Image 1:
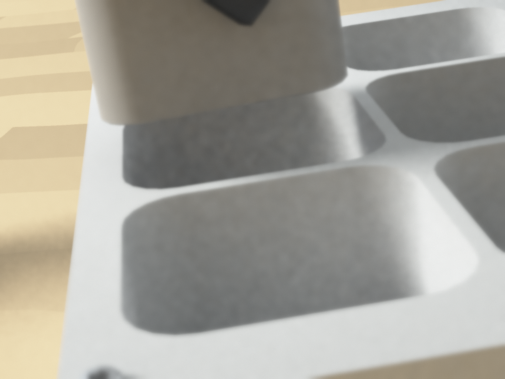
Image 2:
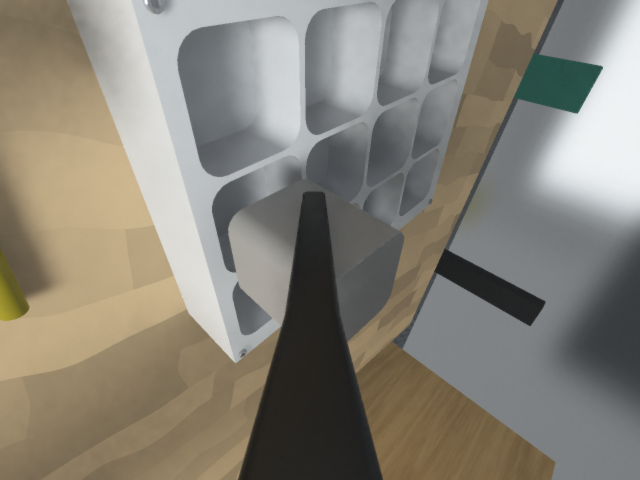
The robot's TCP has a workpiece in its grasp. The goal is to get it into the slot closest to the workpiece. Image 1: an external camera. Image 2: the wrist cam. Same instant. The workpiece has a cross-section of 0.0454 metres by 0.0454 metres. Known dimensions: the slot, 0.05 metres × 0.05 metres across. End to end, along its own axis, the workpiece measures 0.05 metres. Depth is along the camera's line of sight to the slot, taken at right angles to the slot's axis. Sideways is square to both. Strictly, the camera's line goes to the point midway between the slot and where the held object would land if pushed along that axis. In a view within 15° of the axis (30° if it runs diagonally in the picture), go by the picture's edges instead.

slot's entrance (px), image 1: (245, 132)
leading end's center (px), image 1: (218, 75)
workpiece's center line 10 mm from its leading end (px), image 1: (209, 25)
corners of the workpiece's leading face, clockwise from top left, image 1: (105, 67), (312, 30), (356, 85), (99, 132)
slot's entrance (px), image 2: (264, 215)
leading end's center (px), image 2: (276, 235)
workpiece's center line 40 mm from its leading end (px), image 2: (342, 284)
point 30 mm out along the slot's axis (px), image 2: (309, 246)
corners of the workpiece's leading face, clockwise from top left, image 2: (224, 216), (312, 173), (312, 248), (240, 295)
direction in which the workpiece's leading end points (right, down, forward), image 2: [-0.71, -0.48, 0.52]
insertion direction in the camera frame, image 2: [-0.73, -0.46, 0.51]
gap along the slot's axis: 12.9 mm
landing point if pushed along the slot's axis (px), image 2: (257, 223)
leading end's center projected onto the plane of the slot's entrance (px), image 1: (227, 138)
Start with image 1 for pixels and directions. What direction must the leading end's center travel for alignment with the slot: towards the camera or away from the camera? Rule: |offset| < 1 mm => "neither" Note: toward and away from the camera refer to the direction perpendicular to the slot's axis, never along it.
away
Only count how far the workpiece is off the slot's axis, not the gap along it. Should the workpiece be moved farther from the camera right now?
Yes
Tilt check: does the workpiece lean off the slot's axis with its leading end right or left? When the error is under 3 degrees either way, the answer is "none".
none
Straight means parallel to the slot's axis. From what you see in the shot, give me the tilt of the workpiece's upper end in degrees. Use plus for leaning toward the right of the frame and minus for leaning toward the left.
-2°
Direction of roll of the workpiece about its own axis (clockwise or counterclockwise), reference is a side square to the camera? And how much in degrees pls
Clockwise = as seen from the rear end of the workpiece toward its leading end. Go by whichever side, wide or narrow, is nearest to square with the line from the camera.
counterclockwise, 2 degrees
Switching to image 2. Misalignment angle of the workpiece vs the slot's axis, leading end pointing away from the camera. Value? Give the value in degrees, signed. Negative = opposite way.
1
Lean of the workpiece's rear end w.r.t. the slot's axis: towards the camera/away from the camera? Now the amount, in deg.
towards, 1 degree
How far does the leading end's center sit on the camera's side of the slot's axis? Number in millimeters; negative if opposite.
0.8
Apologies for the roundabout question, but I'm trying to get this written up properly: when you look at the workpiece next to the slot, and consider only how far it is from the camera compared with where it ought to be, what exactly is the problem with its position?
It's too close to the camera
